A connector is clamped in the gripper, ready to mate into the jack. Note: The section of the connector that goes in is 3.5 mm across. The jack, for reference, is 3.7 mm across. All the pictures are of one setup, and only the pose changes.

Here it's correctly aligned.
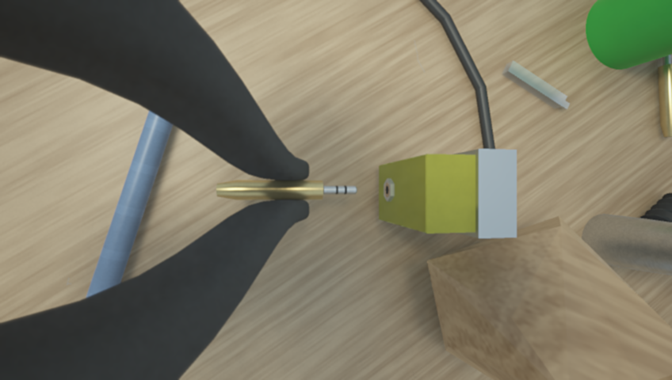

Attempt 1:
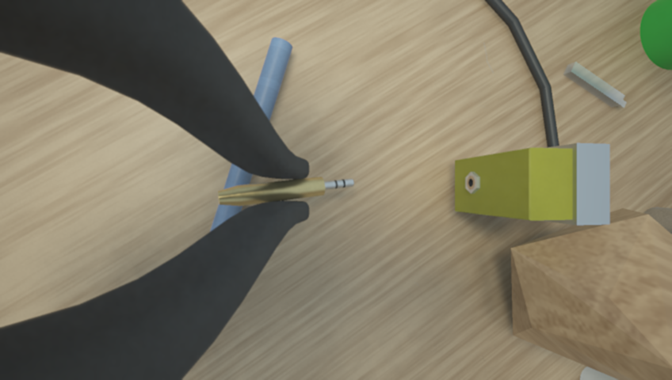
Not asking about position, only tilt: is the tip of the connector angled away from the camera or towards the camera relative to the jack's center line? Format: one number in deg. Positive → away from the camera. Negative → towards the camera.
12

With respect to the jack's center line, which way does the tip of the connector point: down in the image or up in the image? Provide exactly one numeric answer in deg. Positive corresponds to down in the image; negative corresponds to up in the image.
-6

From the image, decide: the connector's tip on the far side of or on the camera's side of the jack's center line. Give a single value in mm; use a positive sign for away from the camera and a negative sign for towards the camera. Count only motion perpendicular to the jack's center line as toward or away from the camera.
2.7

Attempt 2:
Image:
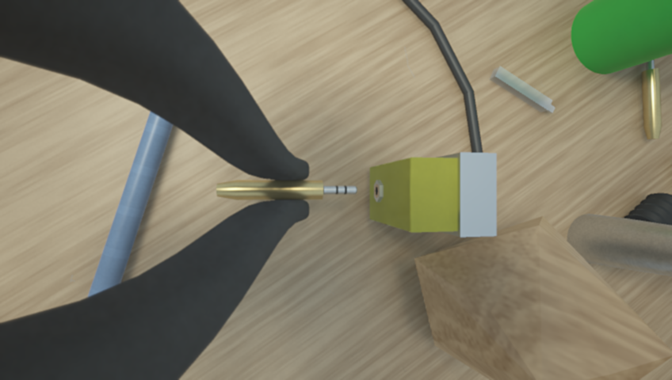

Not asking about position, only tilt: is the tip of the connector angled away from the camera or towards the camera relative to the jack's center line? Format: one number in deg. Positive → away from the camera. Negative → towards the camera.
0

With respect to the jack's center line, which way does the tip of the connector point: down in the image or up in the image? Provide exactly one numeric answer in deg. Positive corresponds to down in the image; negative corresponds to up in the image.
0

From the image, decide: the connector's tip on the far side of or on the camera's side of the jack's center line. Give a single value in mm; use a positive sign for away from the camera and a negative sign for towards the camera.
-6.7

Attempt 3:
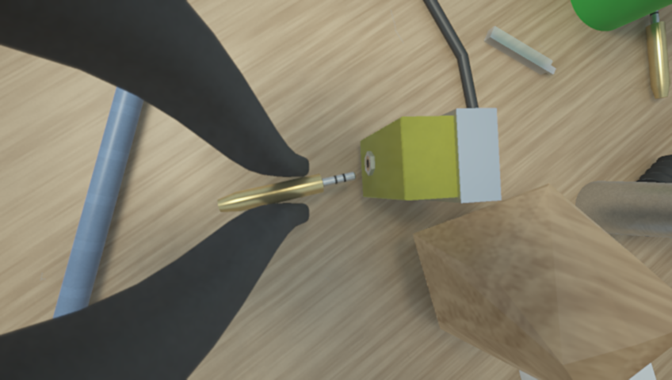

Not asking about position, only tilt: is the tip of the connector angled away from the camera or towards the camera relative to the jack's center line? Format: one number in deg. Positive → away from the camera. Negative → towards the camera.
1

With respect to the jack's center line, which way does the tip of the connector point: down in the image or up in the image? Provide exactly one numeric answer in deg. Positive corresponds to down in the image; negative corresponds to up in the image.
-10

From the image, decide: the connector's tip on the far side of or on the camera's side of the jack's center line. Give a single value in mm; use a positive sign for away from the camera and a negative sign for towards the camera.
3.7

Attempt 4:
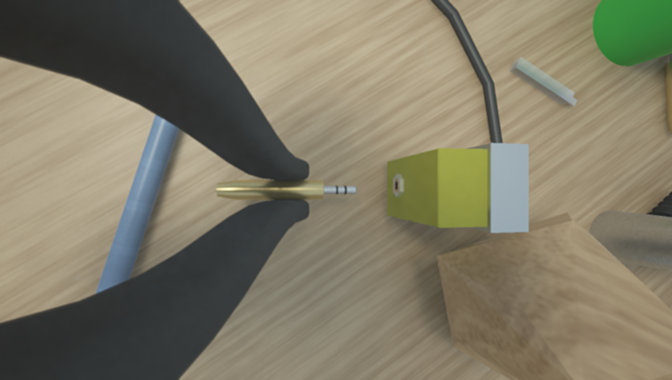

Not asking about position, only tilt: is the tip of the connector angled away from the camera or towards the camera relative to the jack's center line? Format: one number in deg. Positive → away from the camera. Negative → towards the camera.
2

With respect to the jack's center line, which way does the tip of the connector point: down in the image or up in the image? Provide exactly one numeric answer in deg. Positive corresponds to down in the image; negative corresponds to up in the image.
0

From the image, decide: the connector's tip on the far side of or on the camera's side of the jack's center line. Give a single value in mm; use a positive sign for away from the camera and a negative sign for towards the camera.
1.8
